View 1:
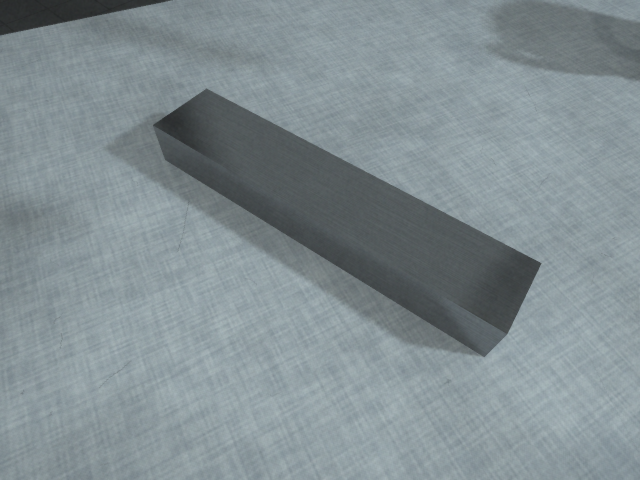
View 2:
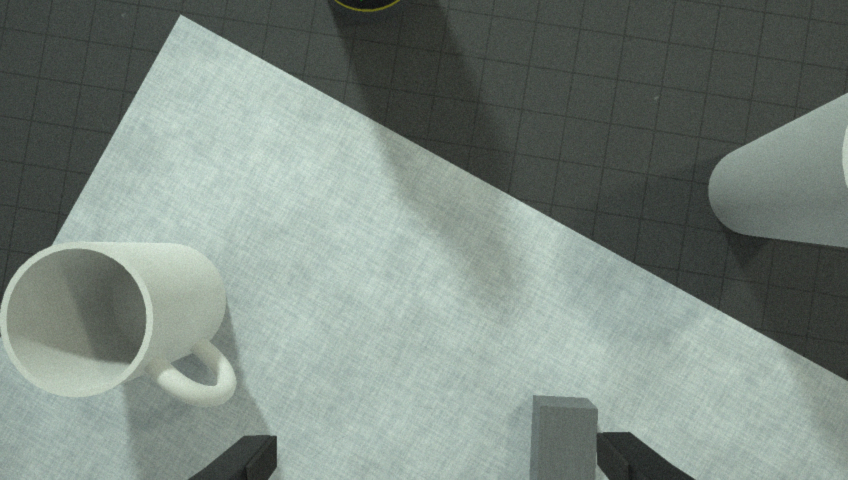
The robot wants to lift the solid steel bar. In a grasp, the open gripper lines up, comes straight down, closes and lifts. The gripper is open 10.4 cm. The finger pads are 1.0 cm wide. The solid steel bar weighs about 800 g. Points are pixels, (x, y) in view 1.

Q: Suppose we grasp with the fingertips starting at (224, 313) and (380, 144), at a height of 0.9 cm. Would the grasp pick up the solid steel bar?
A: Yes
